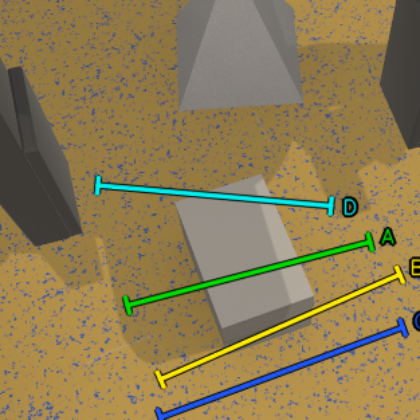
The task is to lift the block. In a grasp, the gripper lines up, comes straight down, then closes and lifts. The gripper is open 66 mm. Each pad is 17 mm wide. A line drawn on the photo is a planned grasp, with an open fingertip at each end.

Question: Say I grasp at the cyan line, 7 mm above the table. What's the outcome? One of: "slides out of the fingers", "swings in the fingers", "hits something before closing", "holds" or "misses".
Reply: slides out of the fingers
